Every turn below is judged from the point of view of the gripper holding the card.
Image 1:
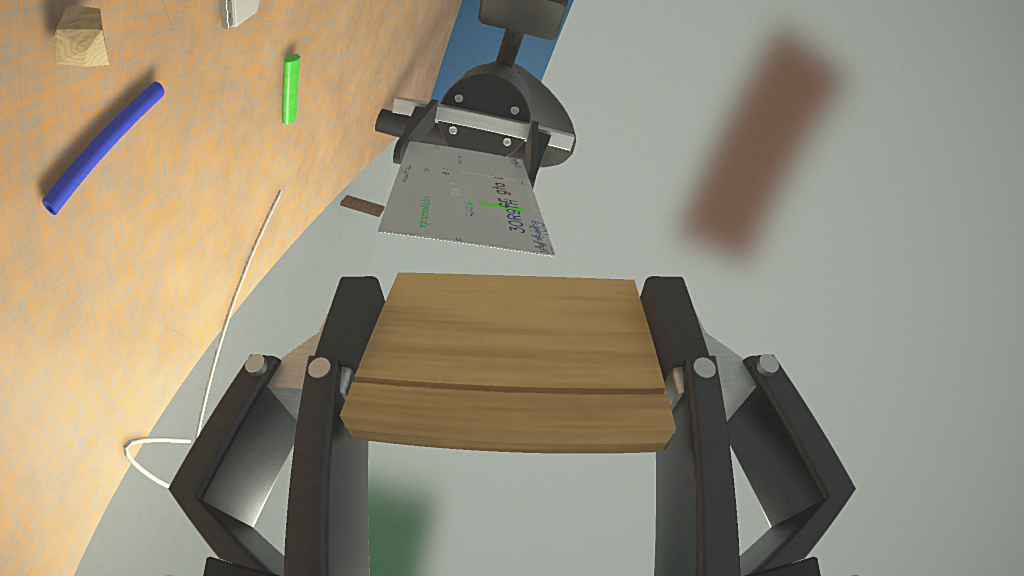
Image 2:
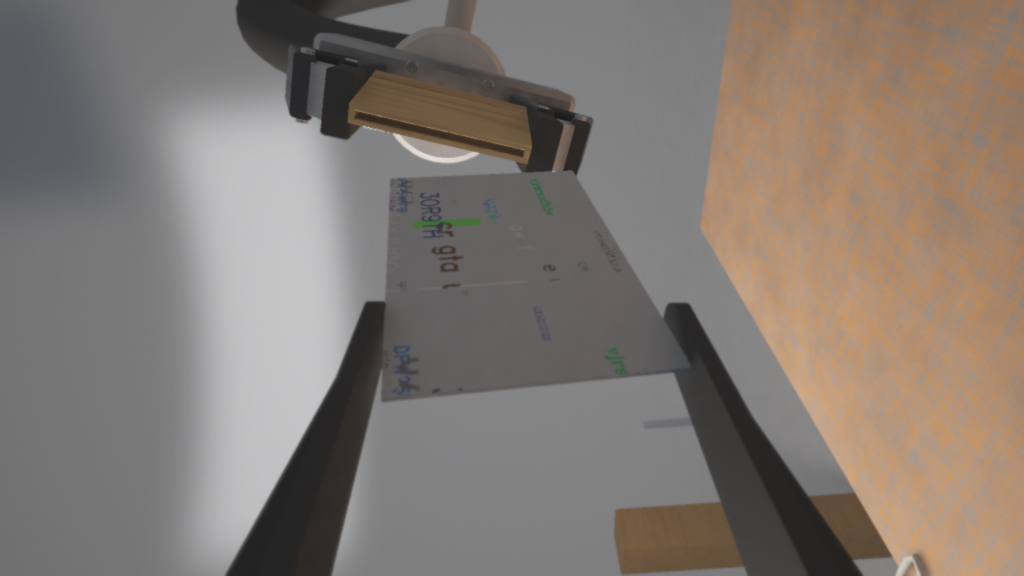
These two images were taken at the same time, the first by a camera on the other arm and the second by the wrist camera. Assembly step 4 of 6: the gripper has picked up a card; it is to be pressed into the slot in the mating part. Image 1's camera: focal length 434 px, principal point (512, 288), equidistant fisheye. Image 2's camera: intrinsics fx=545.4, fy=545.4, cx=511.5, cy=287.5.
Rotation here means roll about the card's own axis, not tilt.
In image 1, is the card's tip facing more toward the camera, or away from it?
toward
